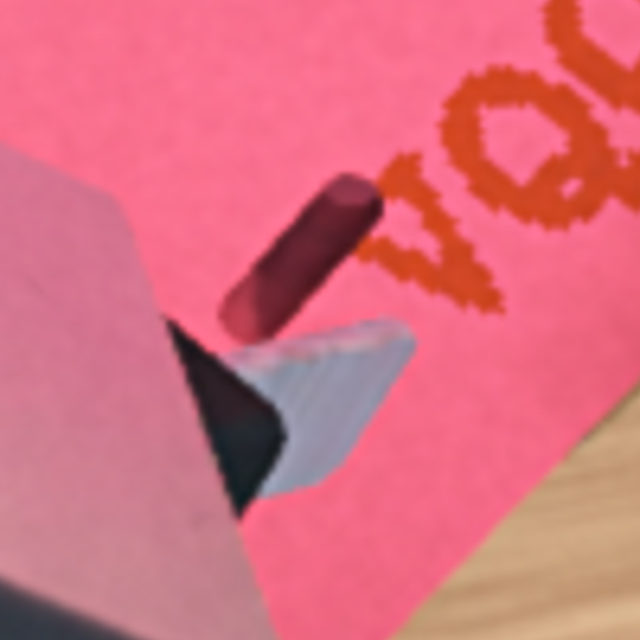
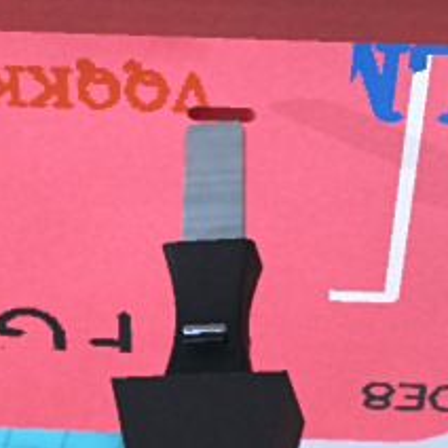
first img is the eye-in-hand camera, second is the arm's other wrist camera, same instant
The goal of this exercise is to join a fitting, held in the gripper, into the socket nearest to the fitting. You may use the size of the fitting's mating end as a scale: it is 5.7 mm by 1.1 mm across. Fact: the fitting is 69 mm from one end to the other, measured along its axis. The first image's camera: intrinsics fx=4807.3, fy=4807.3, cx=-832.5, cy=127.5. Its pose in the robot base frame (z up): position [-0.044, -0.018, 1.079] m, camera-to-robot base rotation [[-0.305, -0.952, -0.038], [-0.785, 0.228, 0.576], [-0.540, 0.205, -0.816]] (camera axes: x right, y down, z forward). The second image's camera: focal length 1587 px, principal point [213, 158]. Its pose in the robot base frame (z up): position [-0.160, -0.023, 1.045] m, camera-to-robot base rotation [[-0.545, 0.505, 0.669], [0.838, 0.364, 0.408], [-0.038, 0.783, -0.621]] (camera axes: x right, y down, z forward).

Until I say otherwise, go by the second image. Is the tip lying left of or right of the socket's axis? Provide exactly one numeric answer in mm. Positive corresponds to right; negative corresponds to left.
-0.6
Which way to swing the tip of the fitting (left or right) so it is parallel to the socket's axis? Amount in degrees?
Right, 2°
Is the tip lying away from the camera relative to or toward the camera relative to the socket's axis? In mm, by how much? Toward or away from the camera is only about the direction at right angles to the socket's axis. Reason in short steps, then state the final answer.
The second image: tip at [214, 124], socket at [221, 114]
The first image: tip at [367, 397], socket at [300, 261]
Let g be the gap along the axis, d the offset away from the second image's camera, and s the offset to the right in the second image
s ≈ -0.6 mm
In the second image it looks 0.9 mm out along the axis: 0.66 g + 0.75 d = 0.9
In the first image it looks 3.6 mm across the axis (right is positive): -0.99 d - 0.12 s = 3.6
Solving: g = 5.4 mm, d = -3.6 mm
Final answer: Toward, 3.6 mm
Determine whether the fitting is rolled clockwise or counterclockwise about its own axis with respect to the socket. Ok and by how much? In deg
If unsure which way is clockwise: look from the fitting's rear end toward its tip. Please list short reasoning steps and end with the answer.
Across its tip, its midline runs from [189, 126] to [240, 122]
Matched to the socket, that would run from [188, 124] to [241, 124]
So it's rolled about 9° counterclockwise
Final answer: Counterclockwise, 9°
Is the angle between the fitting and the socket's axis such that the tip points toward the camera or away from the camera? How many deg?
Toward, 20°
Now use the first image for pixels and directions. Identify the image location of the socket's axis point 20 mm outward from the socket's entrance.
[115, 521]
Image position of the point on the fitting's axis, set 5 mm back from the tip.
[274, 420]
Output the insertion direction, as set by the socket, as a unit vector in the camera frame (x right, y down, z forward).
[0.43, -0.30, 0.85]
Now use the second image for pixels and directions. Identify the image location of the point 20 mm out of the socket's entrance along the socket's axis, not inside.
[213, 270]
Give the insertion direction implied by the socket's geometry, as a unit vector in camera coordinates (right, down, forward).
[0.04, -0.68, 0.73]
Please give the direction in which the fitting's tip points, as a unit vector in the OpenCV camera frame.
[0.01, -0.89, 0.45]
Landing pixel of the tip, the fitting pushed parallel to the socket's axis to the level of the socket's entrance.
[217, 85]
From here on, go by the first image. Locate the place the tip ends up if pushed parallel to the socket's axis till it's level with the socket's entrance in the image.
[409, 330]
